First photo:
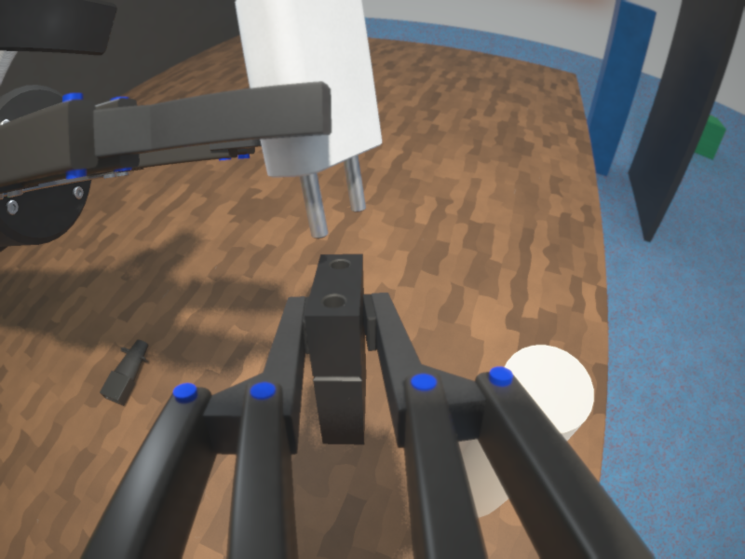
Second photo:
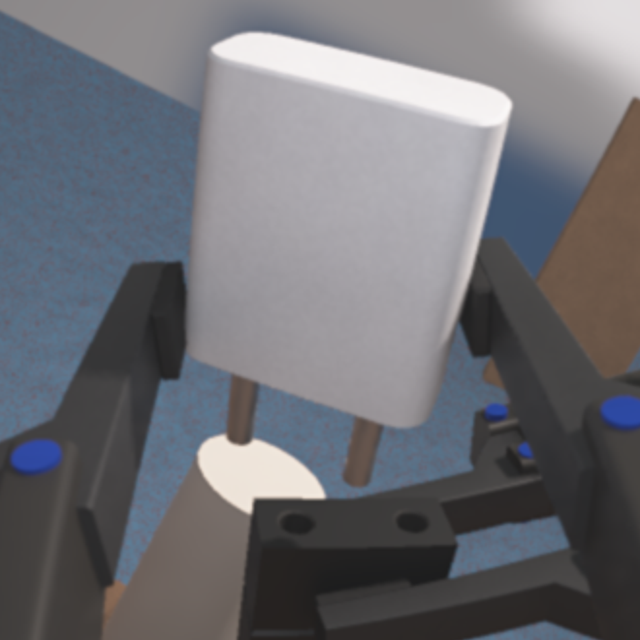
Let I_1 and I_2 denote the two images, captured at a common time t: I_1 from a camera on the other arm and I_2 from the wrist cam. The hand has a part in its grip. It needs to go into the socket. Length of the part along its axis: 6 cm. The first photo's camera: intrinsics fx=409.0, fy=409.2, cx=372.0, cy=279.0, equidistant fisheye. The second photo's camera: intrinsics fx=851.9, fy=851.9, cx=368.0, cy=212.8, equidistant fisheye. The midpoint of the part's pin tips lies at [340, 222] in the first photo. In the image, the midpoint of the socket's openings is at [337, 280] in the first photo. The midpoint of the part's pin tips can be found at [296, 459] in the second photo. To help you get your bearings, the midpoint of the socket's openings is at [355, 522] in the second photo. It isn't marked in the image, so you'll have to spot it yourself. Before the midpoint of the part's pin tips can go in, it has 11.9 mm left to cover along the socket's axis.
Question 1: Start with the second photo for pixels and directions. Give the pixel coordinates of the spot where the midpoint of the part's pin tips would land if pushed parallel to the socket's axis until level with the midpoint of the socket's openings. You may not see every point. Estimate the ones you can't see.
[287, 519]
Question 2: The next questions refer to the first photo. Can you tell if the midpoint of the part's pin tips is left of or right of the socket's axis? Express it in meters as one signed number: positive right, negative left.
+0.0018
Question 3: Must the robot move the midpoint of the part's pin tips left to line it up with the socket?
Yes
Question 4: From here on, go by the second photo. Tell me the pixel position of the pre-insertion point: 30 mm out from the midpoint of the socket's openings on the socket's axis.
[387, 361]
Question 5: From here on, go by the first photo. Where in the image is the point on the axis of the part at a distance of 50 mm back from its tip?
[308, 34]
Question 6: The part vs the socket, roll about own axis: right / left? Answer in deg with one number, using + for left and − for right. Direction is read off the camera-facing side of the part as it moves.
+29
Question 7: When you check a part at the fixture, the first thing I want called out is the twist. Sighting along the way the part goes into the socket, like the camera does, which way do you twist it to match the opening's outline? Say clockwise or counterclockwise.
counterclockwise
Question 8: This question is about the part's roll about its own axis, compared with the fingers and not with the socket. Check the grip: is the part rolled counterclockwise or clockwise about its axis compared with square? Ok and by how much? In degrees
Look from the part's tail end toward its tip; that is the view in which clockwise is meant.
Clockwise, 23 degrees
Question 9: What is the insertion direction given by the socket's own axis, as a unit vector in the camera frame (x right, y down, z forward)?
[0.01, 0.87, 0.49]
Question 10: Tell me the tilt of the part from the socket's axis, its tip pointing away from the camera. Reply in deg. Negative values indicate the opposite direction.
-2
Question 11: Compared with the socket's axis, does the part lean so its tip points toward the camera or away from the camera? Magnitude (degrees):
Toward, 2 degrees
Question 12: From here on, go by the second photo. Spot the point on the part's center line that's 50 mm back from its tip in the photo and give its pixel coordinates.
[346, 151]
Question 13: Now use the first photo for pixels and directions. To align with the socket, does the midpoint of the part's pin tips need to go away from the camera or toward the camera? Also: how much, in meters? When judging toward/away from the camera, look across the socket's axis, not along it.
Toward, 0.0107 m
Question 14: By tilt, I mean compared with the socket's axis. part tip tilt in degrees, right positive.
7
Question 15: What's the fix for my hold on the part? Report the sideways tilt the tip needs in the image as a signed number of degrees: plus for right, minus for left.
-7°
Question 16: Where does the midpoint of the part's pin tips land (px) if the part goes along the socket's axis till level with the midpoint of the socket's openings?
[342, 261]
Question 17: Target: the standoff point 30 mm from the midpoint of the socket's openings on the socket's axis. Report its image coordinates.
[330, 166]
